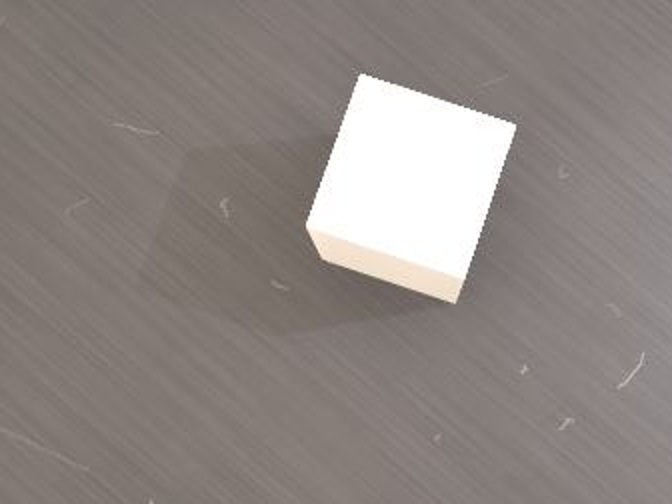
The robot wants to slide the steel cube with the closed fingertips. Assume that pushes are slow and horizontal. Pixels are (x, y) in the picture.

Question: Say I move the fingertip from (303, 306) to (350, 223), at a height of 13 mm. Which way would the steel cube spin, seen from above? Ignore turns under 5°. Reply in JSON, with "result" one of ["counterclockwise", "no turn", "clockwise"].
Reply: {"result": "clockwise"}
